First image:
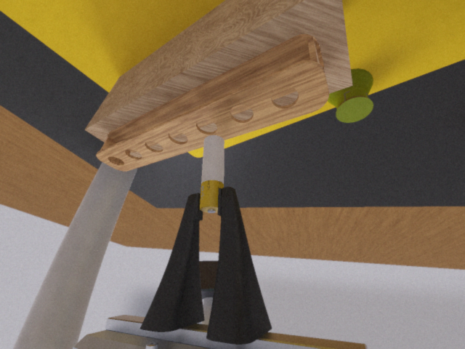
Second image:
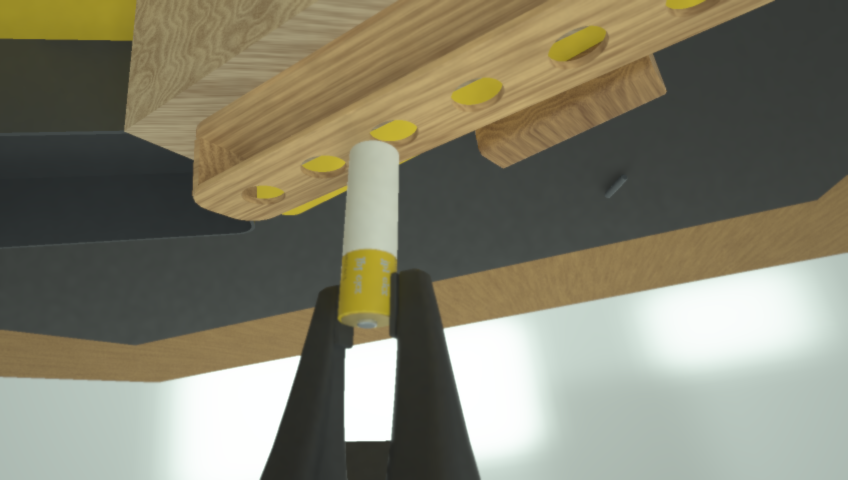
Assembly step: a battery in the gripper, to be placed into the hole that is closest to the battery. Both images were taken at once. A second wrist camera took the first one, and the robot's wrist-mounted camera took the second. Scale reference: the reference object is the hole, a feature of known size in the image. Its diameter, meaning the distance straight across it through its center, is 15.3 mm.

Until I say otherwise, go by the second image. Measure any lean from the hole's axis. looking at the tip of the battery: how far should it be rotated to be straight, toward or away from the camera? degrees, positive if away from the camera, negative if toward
-5°
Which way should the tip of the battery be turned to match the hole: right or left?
Left
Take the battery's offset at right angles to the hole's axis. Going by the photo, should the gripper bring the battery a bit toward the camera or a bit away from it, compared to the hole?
A bit away from the camera, 4 mm.
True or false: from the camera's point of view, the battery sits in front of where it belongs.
True
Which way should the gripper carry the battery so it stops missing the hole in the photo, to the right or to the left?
It should carry it to the right.
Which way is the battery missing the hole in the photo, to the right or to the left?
It's missing it to the left.
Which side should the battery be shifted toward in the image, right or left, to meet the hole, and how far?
Right, 7 mm
